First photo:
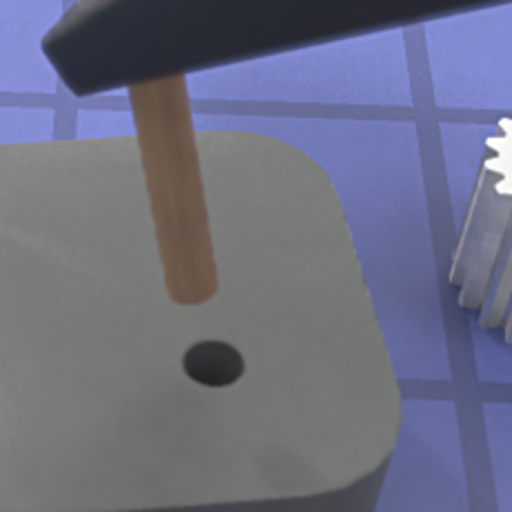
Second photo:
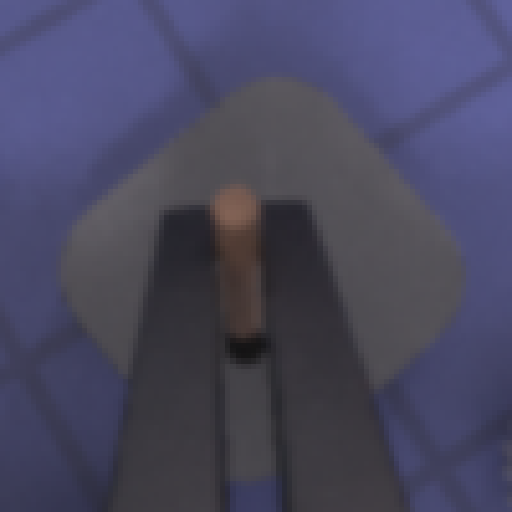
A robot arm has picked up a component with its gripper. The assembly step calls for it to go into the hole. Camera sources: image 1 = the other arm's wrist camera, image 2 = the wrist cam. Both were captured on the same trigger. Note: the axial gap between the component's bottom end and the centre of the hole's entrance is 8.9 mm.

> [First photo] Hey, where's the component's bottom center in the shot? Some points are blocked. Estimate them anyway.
[192, 288]
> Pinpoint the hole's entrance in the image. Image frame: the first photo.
[214, 361]
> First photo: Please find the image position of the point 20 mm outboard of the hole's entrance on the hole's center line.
[235, 211]
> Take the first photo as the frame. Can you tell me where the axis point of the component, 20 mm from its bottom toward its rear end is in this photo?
[160, 106]
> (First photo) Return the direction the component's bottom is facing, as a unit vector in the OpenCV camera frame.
[0.20, 0.68, 0.71]
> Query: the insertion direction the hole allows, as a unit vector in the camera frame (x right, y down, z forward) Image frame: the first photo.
[0.00, 0.59, 0.80]
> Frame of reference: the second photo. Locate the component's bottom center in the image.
[242, 319]
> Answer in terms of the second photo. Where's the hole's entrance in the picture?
[245, 344]
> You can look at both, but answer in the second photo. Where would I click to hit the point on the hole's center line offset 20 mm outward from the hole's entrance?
[244, 338]
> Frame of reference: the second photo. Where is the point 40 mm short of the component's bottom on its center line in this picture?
[235, 209]
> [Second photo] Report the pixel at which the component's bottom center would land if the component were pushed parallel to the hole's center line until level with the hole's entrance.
[243, 323]
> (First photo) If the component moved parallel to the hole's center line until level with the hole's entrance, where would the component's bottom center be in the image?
[185, 350]
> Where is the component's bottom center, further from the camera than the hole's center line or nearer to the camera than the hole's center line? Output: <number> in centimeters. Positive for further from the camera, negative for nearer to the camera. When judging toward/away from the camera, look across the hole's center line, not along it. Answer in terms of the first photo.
0.11
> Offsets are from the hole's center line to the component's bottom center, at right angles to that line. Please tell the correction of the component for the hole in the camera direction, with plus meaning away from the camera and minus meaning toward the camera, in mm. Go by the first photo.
-1.1 mm
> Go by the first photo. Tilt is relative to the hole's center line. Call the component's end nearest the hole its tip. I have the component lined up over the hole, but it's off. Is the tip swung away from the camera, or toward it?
Toward the camera.
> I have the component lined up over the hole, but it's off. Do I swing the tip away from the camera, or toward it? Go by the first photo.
Away from the camera.
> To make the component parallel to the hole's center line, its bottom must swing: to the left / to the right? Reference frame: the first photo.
Left
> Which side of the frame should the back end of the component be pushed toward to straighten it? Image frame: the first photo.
Right
